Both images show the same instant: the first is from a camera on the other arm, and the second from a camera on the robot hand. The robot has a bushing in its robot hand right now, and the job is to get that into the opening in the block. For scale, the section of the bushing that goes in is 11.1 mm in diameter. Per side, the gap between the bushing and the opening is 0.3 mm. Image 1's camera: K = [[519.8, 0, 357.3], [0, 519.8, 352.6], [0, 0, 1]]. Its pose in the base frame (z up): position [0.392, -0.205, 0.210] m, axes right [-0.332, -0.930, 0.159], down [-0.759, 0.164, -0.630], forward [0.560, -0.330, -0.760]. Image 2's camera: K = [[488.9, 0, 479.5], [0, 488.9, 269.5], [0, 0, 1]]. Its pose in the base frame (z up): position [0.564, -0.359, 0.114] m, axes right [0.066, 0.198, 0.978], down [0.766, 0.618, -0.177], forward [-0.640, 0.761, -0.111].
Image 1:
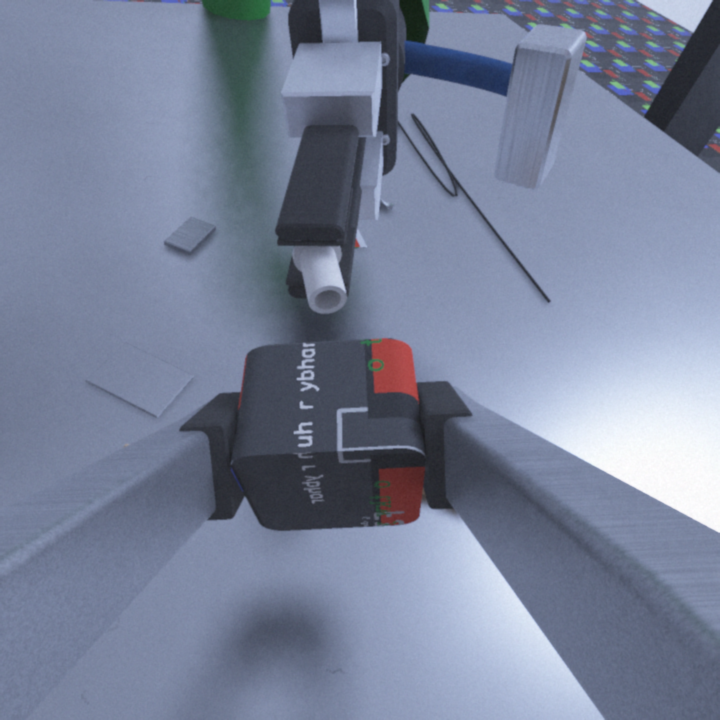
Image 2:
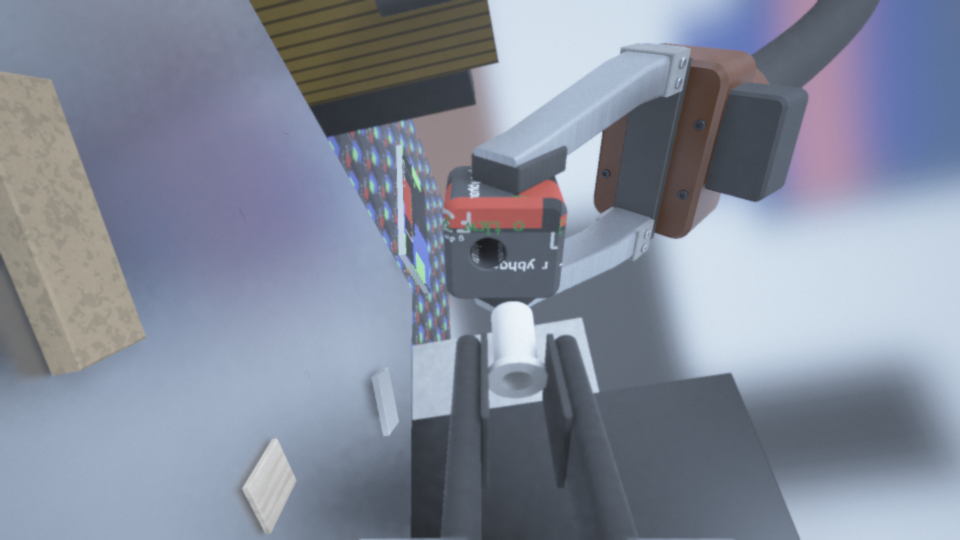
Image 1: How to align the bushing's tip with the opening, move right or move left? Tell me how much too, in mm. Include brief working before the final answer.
Tip at [327, 299], opening at [337, 396]
Gap along the axis ≈ 29.4 mm
Pushed straight in, it lands at [327, 383]
Its miss has a component of 10.1 px left
Scale that way ≈ 3.94 px/mm
Offset = 10.1 / 3.94 = 2.6 mm
Answer: right, 2.6 mm
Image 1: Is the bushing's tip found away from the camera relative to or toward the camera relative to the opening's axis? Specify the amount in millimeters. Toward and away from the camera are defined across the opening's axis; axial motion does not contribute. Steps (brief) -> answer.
Image 1: tip at [327, 299], opening at [337, 396]
Image 2: tip at [511, 315], opening at [487, 254]
Let g be the gap along the axis, d the offset away from image 1's camera, and s the offset to the right in image 1
s ≈ -2.6 mm
In image 1 it looks 27.6 mm out along the axis: 0.83 g - 0.56 d - 0.01 s = 27.6
In image 2 it looks 5.9 mm across the axis (right is positive): -1.0 d - 0.05 s = 5.9
Solving: g = 29.3 mm, d = -5.8 mm
Answer: toward, 5.8 mm
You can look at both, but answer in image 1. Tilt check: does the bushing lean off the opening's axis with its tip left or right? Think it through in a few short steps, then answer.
Tip at [327, 299]
20 mm back along its center line: [317, 254]
If it were straight, that would be at [328, 254]
The difference has a component of 11.1 px left
At about 3.24 px/mm, that's 11.1 / 3.24 = 3.4 mm
Its tail end leans asin(3.4 / 20) = 10° that way, so its tip points right
Answer: right
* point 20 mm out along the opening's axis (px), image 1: [336, 338]
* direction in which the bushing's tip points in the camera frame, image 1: [0.20, 0.76, -0.62]
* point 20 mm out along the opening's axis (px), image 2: [489, 290]
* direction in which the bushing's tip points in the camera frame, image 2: [-0.01, -0.67, 0.74]
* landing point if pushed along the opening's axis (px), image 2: [506, 259]
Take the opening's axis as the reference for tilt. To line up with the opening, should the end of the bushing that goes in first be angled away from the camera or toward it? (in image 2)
away
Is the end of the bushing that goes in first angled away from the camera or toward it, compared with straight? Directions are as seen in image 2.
toward
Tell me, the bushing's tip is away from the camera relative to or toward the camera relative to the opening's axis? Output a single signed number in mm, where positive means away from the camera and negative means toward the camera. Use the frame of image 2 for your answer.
2.5
